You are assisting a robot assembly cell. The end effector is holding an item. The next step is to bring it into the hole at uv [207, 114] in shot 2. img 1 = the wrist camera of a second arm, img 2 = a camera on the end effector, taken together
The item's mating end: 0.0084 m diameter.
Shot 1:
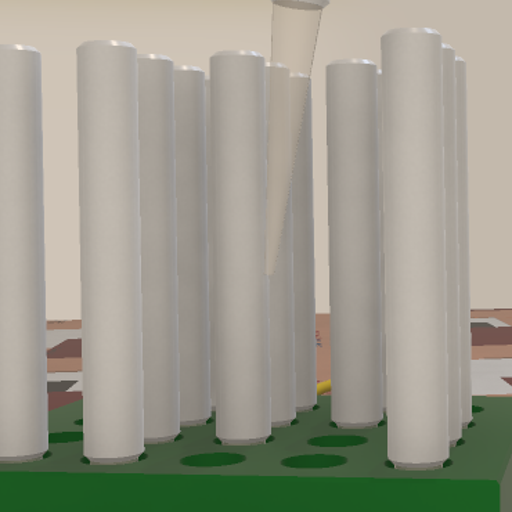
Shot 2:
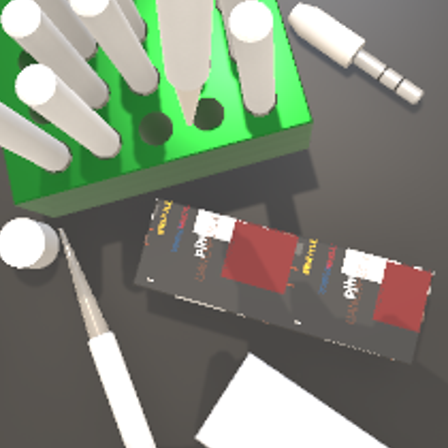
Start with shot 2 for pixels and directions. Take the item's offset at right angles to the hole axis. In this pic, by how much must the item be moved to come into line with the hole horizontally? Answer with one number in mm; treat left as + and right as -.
-2 mm

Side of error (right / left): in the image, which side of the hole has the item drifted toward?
Left

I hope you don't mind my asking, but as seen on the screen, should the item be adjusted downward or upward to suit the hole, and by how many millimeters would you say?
Upward, 11 mm

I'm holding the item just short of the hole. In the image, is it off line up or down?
down

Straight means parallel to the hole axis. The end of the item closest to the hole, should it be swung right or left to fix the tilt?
It should be swung right.

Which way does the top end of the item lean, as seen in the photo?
Right

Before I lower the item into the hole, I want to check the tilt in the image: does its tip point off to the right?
No

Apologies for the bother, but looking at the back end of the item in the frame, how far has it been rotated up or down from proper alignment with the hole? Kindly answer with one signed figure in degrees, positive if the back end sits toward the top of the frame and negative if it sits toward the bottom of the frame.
+3°

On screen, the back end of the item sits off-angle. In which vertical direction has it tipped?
Up
